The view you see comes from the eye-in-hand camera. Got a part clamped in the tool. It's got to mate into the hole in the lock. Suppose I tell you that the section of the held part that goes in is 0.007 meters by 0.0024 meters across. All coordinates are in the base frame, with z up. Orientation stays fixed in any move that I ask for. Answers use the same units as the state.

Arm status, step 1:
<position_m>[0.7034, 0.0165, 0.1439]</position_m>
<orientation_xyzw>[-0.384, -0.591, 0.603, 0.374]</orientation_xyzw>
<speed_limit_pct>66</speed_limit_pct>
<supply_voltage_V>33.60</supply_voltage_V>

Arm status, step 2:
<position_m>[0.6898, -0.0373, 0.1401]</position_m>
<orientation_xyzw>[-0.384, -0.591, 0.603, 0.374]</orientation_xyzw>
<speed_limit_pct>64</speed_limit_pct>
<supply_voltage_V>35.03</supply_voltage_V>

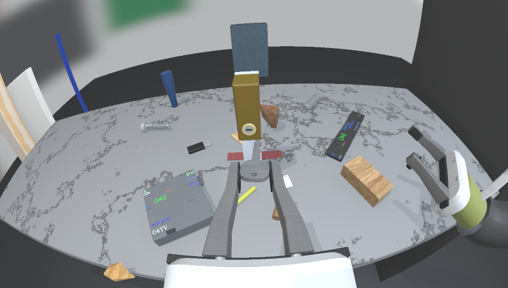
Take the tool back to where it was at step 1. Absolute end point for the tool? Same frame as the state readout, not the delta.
[0.7034, 0.0165, 0.1439]
